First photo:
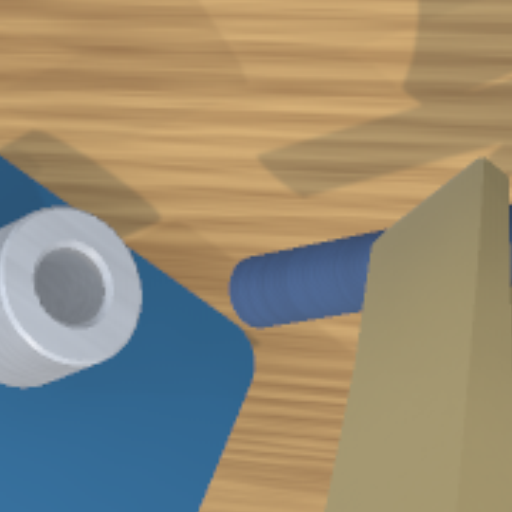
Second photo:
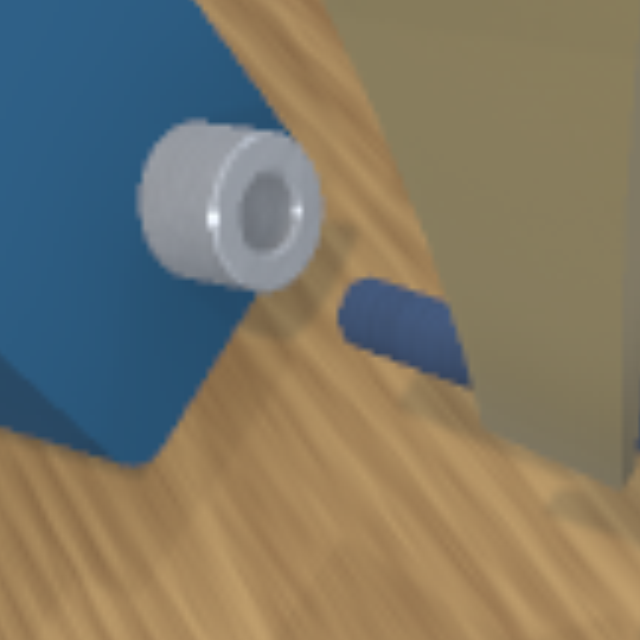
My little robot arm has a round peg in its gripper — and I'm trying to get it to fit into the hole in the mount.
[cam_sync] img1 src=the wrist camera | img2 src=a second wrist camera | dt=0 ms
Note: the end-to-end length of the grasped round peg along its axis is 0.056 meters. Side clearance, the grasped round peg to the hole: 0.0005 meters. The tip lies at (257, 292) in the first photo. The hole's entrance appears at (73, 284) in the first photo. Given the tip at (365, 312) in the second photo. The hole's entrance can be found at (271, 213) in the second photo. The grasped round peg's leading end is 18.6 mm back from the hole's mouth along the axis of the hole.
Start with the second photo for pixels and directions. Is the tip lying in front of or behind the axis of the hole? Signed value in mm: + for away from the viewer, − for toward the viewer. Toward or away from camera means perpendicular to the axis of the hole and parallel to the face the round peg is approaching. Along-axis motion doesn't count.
-5.0

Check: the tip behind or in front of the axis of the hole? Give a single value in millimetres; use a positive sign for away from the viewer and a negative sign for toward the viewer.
-5.0

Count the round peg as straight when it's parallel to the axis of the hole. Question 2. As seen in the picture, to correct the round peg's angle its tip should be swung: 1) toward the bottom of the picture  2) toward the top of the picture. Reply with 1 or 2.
1

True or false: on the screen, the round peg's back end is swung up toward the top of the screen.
False

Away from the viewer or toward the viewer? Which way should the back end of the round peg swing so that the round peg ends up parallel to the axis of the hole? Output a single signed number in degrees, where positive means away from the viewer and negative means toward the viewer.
+6.2

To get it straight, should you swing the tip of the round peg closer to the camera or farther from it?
closer
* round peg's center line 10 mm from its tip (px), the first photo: (331, 278)
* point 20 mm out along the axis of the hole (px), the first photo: (190, 231)
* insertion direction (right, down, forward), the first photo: [-0.65, 0.24, 0.72]
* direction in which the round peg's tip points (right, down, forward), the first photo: [-0.73, 0.13, 0.67]
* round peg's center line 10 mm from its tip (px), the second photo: (438, 338)
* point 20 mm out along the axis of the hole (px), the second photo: (422, 239)
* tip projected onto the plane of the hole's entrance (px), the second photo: (226, 283)
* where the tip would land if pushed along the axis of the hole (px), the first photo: (145, 336)

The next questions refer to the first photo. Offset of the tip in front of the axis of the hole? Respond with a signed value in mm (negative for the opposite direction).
-5.3

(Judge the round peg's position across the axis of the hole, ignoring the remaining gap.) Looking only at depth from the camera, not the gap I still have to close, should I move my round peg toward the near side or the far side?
Toward the near side.
